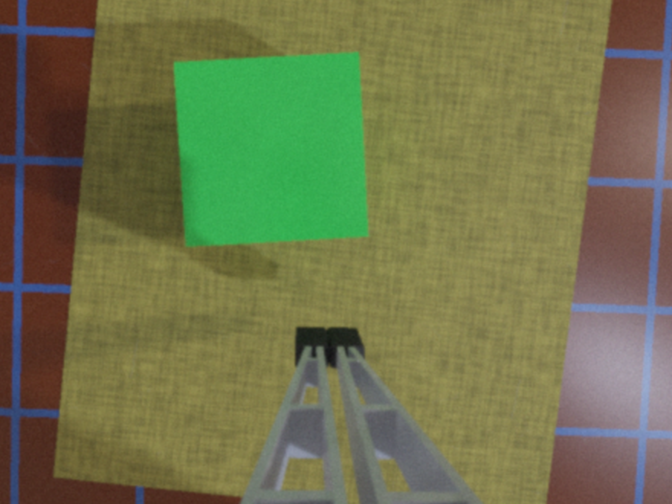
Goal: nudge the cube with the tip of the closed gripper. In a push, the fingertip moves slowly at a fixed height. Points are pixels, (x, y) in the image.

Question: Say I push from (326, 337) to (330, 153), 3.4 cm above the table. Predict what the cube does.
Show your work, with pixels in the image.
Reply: In the image, it goes mostly up.
The center of mass is at (277, 155).
The push's line passes right of the center of mass.
Pushing up, right of the center of mass, turns it counterclockwise.
Answer: It slides, and turns counterclockwise by about 20° (seen from above).
